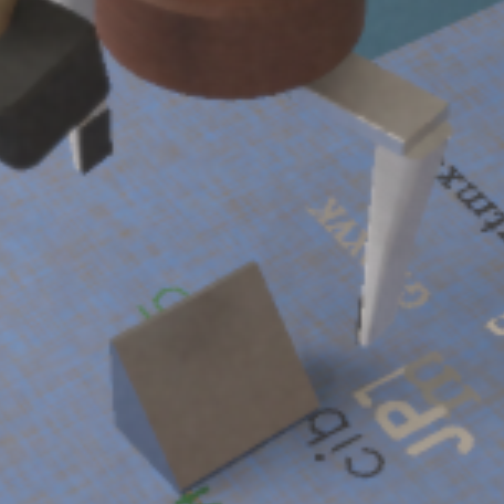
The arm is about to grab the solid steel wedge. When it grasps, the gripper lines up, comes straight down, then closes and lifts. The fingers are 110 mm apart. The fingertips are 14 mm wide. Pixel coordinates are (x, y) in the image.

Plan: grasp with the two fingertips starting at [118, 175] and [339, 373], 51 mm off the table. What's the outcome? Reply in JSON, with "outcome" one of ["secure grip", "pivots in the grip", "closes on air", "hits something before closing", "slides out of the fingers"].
{"outcome": "closes on air"}
